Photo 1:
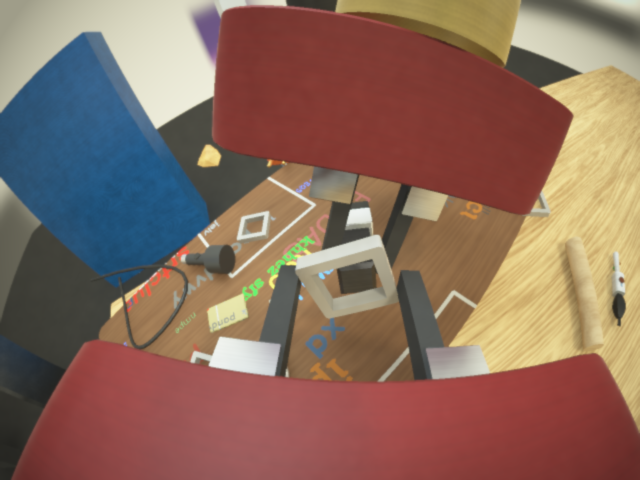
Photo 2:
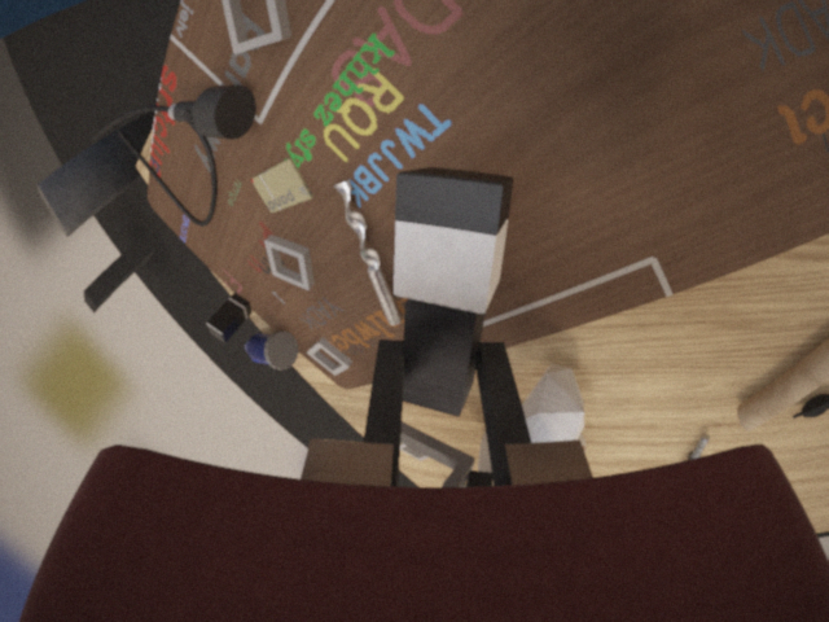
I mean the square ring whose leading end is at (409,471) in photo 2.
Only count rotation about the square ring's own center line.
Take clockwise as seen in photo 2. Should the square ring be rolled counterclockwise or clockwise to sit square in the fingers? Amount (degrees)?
23.1° counterclockwise
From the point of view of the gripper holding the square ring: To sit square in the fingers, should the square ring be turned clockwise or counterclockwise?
clockwise
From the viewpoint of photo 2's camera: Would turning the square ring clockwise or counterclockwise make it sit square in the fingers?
counterclockwise
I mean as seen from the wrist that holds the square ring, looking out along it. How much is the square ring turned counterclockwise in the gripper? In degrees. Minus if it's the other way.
23.1
